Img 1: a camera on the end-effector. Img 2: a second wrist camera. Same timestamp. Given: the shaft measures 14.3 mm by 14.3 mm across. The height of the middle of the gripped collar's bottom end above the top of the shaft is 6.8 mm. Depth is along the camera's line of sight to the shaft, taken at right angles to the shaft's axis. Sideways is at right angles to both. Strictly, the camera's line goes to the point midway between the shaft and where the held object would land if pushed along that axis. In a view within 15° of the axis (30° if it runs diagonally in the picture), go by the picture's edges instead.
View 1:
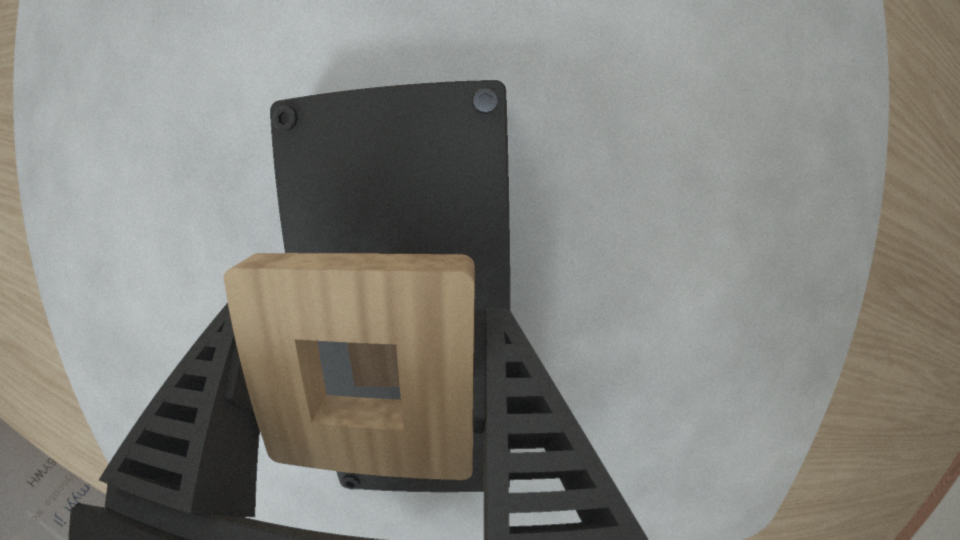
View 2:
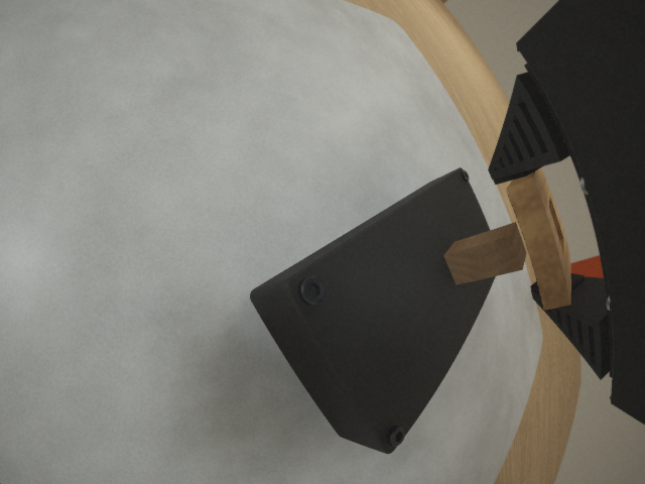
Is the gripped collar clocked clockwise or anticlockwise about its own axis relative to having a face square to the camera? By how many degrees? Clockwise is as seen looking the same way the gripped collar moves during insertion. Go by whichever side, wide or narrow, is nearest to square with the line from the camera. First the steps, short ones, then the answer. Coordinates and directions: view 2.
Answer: Across its leading end, its midline runs from (513, 177) to (548, 282)
Square to the camera, that would run from (516, 177) to (547, 288)
So it's rolled about 17° anticlockwise
=> 17° anticlockwise

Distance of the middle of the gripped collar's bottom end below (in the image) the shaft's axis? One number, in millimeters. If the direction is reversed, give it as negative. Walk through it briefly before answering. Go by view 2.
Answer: Leading end at (534, 232), shaft at (519, 244)
Gap along the axis ≈ 6.8 mm
Pushed straight on, it lands at (519, 236)
Its miss has a component of 7.9 px toward the top of the picture
Scale that way ≈ 2.57 px/mm
Offset = 7.9 / 2.57 = 3.1 mm
=> -3.1

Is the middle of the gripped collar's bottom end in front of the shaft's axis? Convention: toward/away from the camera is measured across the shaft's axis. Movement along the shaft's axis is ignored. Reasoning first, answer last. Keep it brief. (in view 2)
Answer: View 2: leading end at (534, 232), shaft at (519, 244)
View 1: leading end at (362, 360), shaft at (380, 359)
Let g be the gap along the axis, d the offset away from view 2's camera, and s the offset downward in view 2
s ≈ -3.1 mm
In view 2 it looks 7.3 mm out along the axis: 0.97 g + 0.24 d = 7.3
In view 1 it looks 1.5 mm out along the axis: 0.54 g - 0.84 d - 0.09 s = 1.5
Solving: g = 6.8 mm, d = 2.9 mm
=> no

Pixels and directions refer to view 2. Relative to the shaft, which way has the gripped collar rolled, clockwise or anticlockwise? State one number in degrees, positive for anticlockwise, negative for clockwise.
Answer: -3
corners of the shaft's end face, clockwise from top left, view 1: (344, 330), (409, 330), (416, 386), (355, 386)
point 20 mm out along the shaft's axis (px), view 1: (359, 414)
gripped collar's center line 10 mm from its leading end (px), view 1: (350, 386)
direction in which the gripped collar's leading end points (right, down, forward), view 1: [0.00, -0.31, 0.95]
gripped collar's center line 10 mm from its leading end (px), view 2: (556, 224)
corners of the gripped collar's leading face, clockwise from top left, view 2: (519, 169), (551, 260), (544, 312), (504, 189)
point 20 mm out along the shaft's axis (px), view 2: (565, 230)
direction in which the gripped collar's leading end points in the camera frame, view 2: [-0.57, 0.27, 0.78]
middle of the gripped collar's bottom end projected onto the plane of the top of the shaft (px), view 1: (370, 344)

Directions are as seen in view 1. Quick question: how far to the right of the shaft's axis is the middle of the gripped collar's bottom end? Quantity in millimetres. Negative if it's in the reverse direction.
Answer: -3.4

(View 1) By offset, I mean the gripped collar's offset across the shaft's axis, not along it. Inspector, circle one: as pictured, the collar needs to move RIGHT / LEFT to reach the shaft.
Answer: Right

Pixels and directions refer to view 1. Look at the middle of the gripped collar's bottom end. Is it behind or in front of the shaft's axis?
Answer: in front
